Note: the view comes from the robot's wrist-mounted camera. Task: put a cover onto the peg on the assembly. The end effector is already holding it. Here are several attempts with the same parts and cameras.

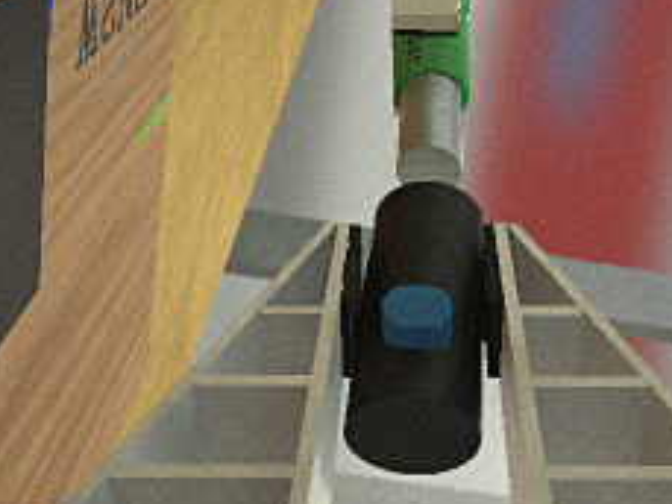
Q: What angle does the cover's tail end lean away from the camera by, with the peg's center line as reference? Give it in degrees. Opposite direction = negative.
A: 1

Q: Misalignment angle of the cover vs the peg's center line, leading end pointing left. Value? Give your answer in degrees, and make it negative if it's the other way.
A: -2
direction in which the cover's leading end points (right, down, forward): [0.06, -0.63, 0.77]

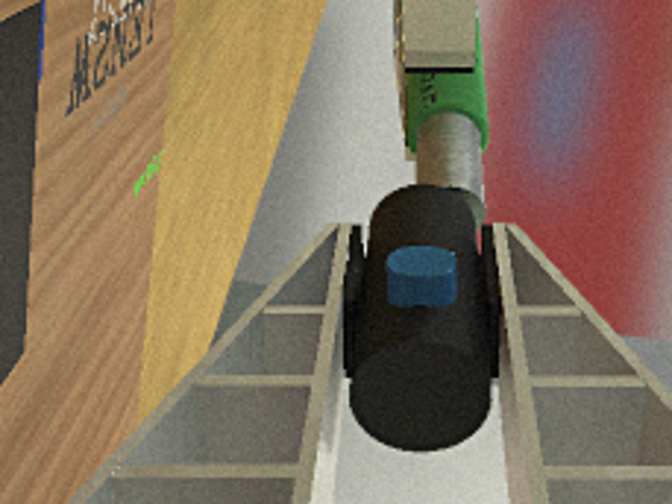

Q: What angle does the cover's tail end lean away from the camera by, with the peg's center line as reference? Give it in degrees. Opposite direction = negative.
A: -9

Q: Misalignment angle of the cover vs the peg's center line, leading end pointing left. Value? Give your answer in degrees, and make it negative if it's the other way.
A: 0
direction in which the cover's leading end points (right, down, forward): [0.00, -0.43, 0.90]

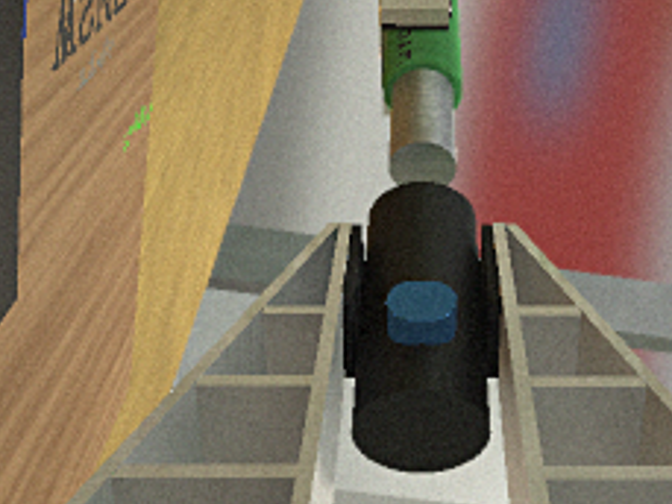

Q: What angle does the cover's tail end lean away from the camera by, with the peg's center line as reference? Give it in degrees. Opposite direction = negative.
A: 0

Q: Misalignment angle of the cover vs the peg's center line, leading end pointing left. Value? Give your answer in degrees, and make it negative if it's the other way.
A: 0
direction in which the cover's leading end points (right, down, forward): [0.00, -0.61, 0.79]

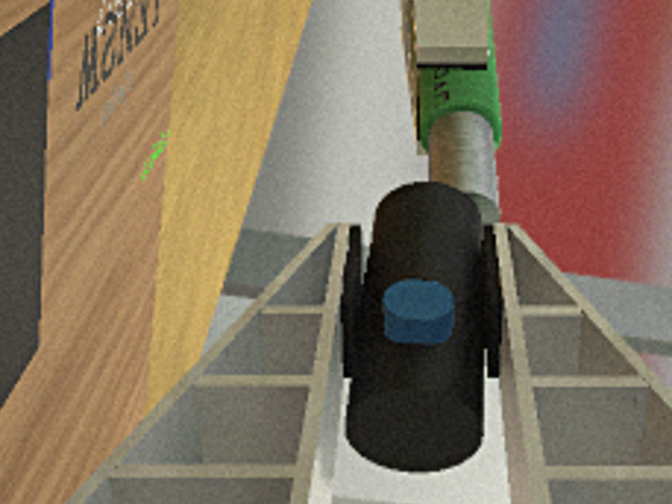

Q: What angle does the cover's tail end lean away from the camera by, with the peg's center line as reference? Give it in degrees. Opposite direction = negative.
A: 0

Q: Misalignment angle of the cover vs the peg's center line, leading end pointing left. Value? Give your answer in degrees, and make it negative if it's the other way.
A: -3
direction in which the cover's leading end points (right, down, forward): [0.05, -0.61, 0.79]

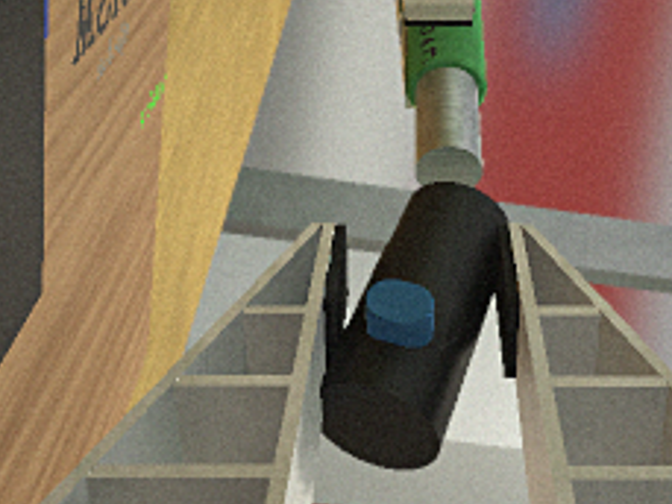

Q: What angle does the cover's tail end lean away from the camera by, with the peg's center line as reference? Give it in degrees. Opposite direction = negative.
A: -2

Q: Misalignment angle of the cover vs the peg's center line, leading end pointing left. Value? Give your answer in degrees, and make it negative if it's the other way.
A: -17
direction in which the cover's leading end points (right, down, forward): [0.30, -0.61, 0.74]

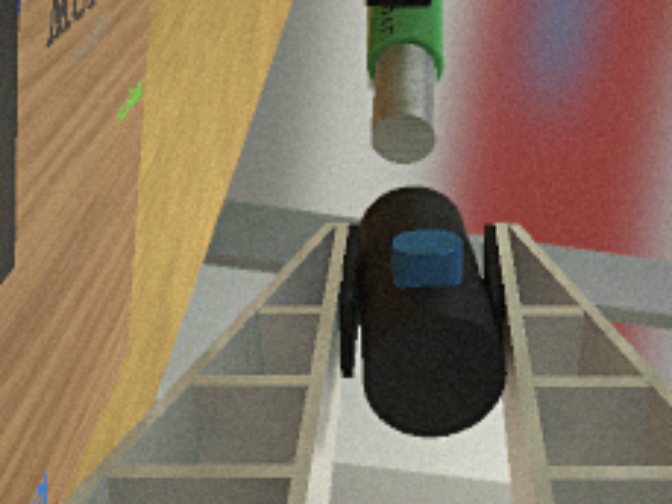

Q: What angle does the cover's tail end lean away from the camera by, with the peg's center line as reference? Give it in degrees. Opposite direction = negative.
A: -19

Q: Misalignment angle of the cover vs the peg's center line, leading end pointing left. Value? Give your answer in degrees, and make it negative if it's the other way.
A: 5
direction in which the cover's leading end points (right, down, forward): [-0.09, -0.34, 0.94]

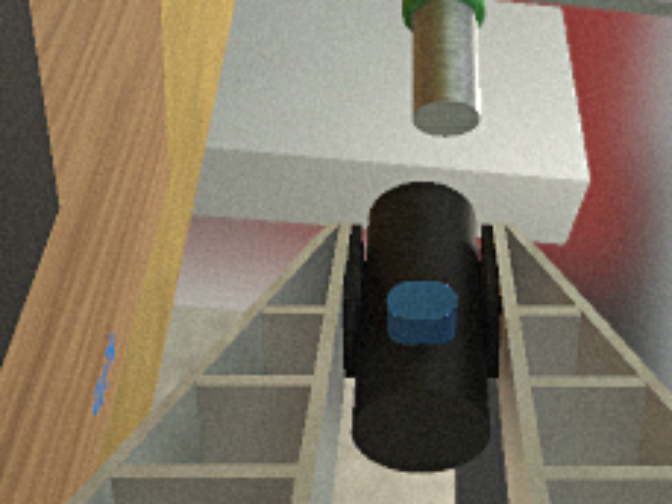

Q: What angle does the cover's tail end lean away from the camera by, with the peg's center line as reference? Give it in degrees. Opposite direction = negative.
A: -20

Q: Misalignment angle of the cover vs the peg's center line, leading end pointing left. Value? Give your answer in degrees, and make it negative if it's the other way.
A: 0
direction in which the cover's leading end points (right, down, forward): [0.00, -0.61, 0.79]

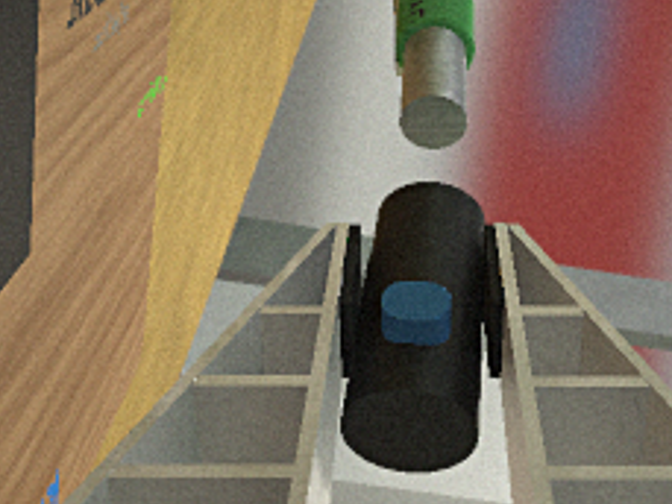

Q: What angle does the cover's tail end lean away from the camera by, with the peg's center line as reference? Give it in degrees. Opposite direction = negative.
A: 0

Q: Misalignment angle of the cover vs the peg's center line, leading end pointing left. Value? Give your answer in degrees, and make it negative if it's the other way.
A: -3
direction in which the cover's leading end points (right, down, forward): [0.07, -0.61, 0.79]
